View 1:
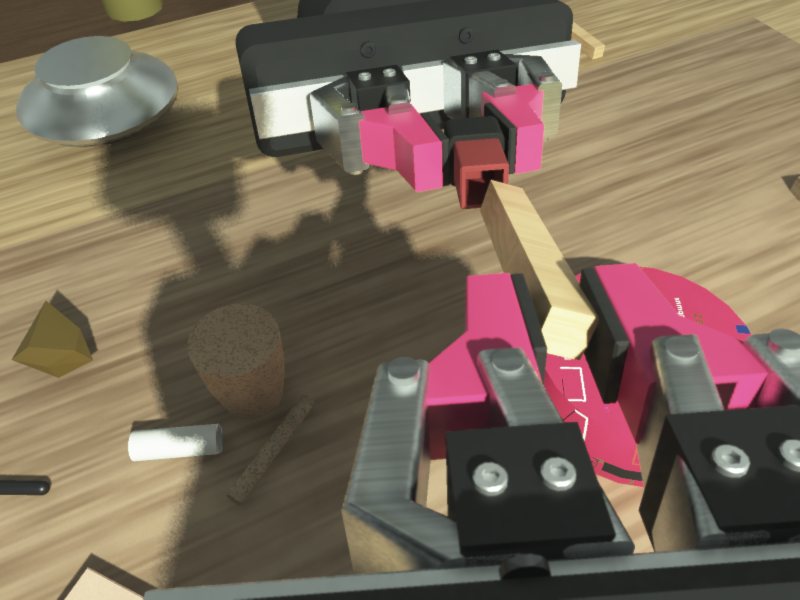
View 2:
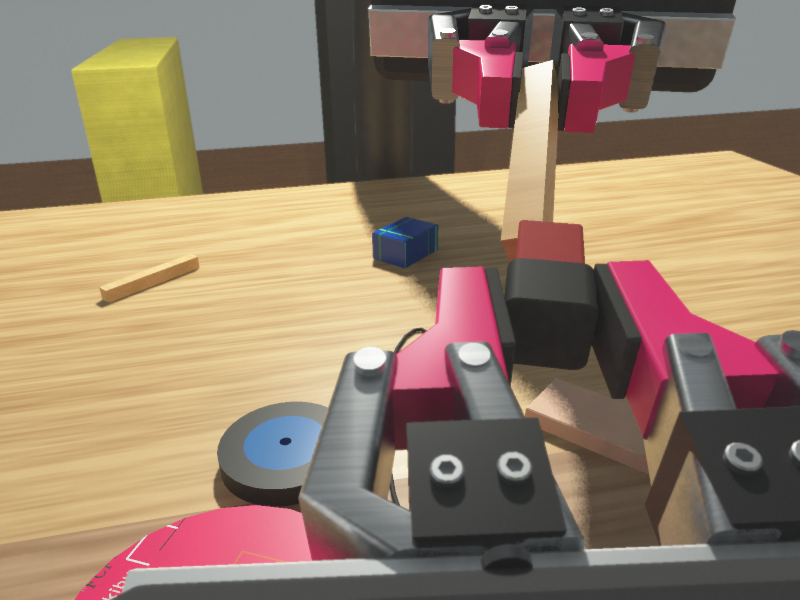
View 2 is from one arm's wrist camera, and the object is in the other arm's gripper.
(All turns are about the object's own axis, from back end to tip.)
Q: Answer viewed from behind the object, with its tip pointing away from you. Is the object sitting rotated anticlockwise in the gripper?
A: no

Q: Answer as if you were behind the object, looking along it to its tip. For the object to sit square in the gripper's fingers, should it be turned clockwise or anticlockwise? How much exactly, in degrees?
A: 19° anticlockwise
